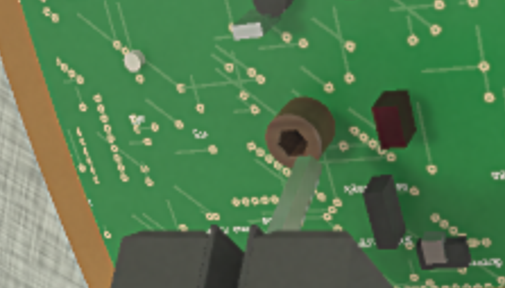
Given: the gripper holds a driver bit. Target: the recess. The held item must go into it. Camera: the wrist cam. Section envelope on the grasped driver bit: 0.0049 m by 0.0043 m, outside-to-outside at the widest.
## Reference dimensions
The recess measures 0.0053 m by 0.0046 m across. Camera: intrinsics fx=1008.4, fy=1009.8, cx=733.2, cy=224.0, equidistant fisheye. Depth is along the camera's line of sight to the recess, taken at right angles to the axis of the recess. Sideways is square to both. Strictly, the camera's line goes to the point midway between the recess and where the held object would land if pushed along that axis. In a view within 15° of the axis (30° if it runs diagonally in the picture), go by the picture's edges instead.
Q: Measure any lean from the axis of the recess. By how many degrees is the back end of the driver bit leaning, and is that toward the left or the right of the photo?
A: 9°, toward the right.

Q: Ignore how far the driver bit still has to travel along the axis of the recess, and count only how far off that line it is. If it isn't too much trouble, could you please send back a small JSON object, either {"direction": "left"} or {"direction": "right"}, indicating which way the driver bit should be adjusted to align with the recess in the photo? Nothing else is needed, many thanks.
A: {"direction": "left"}

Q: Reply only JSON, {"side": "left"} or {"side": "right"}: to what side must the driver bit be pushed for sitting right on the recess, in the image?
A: {"side": "left"}

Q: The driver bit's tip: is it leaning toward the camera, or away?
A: toward

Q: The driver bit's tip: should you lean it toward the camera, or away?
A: away
